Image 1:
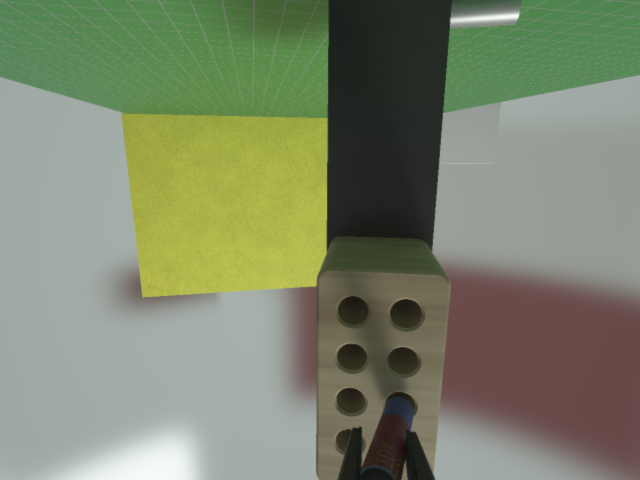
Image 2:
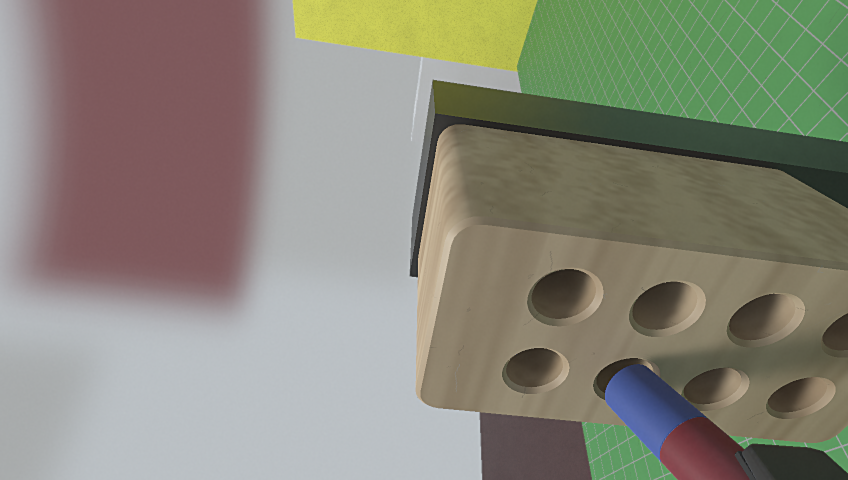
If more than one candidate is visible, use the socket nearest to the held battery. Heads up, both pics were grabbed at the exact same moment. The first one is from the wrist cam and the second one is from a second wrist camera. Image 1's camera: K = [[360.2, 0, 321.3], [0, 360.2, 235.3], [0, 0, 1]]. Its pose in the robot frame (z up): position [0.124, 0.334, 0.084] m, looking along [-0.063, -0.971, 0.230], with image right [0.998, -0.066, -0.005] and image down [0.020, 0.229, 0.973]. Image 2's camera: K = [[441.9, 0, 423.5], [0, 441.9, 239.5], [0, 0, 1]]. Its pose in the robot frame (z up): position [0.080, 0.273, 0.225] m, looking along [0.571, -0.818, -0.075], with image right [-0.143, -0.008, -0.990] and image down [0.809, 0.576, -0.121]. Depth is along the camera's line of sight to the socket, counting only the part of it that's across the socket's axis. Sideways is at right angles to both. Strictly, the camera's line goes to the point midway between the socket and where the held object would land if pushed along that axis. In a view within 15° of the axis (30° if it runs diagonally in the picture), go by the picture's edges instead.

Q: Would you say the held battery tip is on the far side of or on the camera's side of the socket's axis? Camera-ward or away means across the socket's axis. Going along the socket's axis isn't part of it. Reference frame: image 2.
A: Camera's side
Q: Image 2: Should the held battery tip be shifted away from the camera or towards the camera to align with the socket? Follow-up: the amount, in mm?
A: 0.8 mm away
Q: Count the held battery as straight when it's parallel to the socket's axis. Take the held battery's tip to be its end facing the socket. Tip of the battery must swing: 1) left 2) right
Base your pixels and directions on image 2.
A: 2
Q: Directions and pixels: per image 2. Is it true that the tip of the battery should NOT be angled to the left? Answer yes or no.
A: yes
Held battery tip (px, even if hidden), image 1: (399, 410)
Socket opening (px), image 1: (400, 406)
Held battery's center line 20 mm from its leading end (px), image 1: (391, 438)
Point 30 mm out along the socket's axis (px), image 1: (409, 477)
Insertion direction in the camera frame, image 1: [0.12, -0.23, 0.97]
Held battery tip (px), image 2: (627, 386)
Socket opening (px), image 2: (626, 381)
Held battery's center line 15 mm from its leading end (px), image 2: (690, 446)
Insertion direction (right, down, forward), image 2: [0.00, -0.53, 0.85]
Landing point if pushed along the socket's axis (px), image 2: (624, 379)
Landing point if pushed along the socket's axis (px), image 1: (398, 407)
